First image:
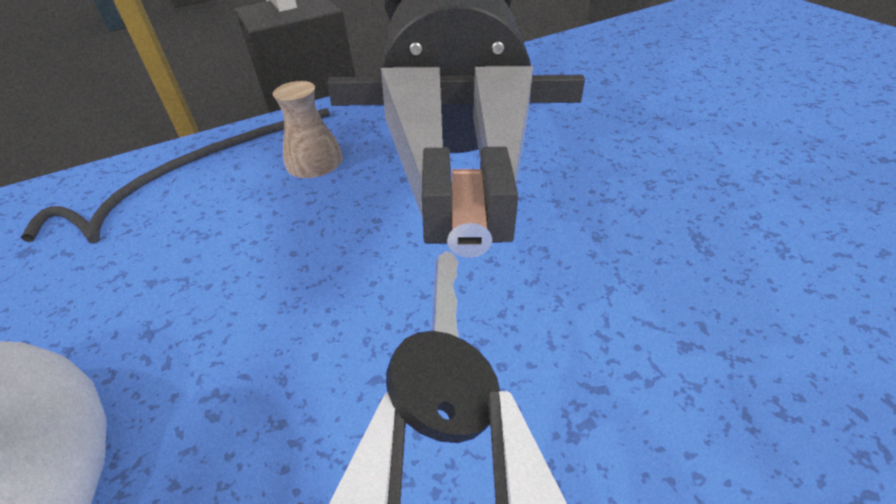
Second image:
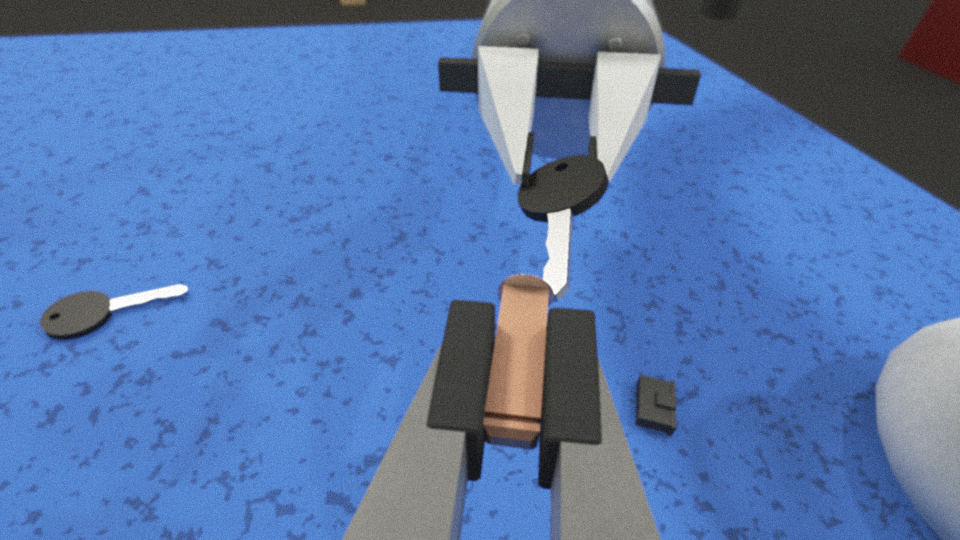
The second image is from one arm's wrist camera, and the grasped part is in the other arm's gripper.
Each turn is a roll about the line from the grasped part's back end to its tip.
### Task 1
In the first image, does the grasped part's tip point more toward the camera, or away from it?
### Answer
away

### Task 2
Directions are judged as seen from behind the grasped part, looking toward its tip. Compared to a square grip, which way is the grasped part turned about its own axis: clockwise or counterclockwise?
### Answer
clockwise
